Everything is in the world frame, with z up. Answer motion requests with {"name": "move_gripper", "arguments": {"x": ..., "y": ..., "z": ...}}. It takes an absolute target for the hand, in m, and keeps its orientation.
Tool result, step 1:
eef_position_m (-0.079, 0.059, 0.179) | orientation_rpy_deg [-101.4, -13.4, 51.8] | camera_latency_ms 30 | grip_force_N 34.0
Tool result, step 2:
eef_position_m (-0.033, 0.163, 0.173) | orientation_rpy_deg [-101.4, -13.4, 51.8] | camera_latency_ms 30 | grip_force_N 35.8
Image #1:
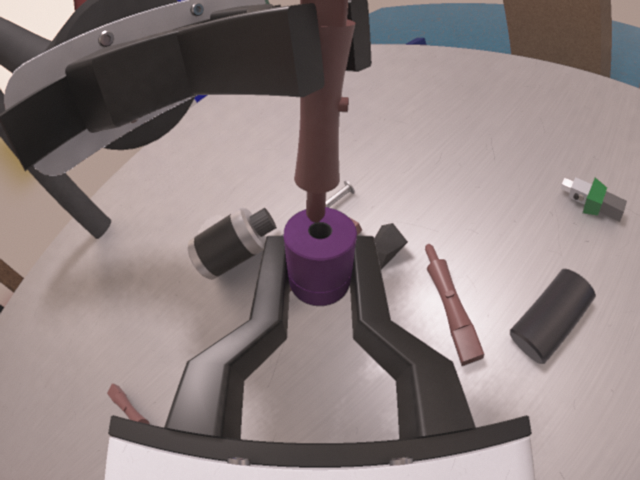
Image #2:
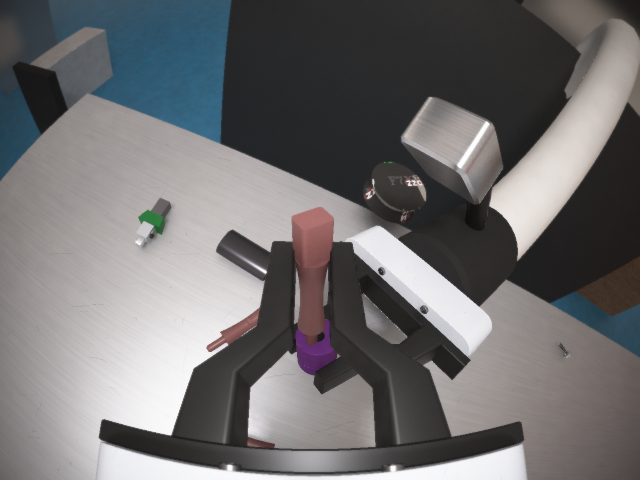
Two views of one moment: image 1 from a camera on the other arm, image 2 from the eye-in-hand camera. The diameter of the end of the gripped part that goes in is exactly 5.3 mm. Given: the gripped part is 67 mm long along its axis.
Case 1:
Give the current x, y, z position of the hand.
(-0.033, 0.163, 0.173)
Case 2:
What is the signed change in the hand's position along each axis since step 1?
(0.046, 0.104, -0.006)
